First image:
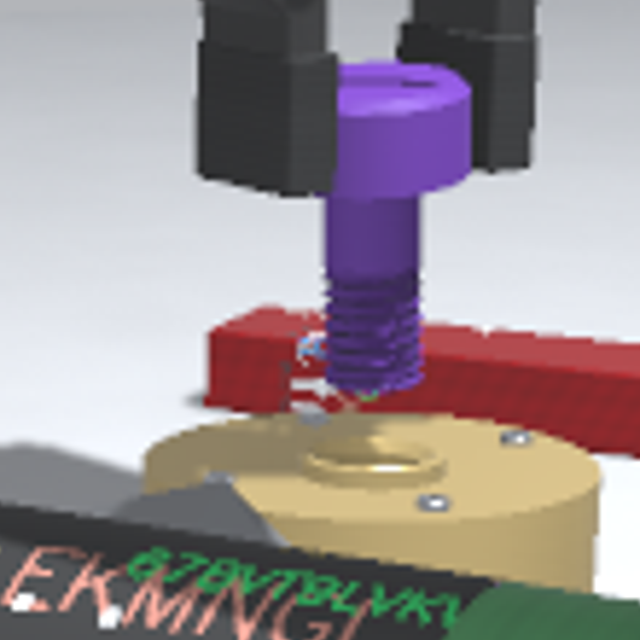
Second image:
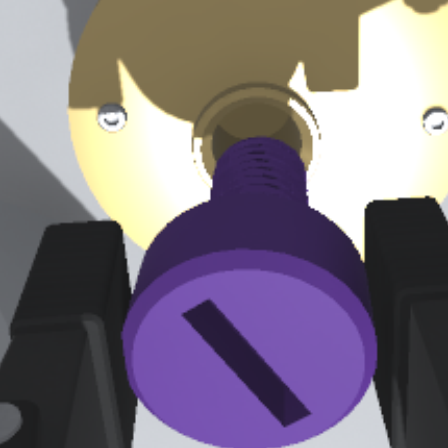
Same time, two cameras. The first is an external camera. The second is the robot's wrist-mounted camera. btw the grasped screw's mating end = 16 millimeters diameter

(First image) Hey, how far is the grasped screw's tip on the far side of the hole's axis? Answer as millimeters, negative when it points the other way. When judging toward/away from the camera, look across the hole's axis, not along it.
0.2

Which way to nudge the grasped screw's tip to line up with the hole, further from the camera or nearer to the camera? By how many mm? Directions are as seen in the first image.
Nearer, 0.2 mm

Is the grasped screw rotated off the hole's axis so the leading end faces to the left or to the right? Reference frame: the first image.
Right

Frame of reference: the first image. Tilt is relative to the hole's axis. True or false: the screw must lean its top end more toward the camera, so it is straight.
False

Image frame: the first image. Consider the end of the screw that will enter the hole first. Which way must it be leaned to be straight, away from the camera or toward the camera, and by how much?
Toward the camera, 4°
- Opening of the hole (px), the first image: (371, 452)
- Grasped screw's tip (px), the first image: (373, 380)
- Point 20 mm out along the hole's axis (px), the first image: (376, 326)
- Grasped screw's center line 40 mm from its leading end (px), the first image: (371, 124)
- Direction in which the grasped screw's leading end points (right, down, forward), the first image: [0.04, 0.87, 0.49]
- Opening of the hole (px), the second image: (257, 149)
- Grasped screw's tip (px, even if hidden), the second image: (260, 177)
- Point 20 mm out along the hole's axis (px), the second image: (263, 203)
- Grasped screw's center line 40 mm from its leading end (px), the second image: (251, 330)
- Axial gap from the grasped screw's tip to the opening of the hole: 11.4 mm
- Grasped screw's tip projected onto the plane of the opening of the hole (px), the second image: (257, 148)
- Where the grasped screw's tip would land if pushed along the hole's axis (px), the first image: (370, 452)

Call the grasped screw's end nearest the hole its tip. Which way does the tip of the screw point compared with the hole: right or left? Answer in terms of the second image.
Right
